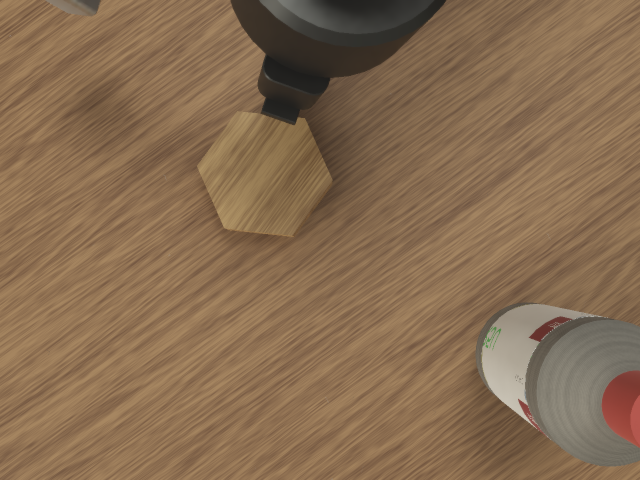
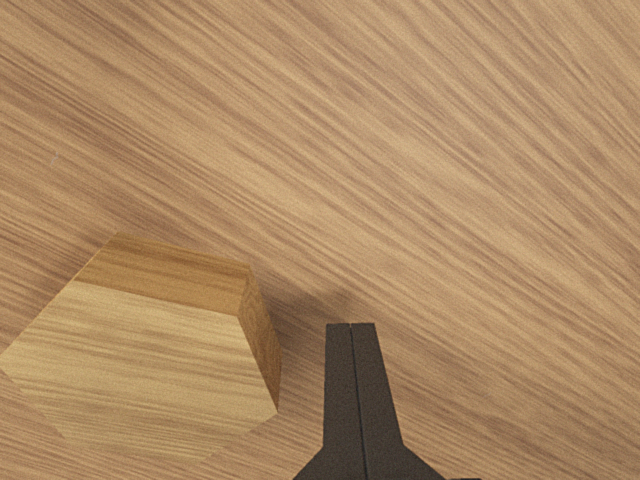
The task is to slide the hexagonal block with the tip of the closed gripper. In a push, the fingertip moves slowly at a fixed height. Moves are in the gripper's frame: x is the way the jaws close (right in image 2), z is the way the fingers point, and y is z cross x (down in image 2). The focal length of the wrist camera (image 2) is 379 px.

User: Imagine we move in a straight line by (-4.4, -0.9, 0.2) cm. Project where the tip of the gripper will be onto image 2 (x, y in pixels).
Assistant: (201, 315)

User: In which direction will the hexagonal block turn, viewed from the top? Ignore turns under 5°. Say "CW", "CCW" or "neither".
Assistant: CCW
